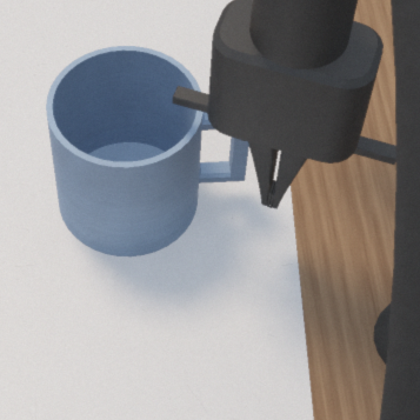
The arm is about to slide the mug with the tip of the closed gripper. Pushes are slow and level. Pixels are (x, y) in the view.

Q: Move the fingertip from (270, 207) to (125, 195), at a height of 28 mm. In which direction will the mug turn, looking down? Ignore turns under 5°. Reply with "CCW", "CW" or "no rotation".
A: CW
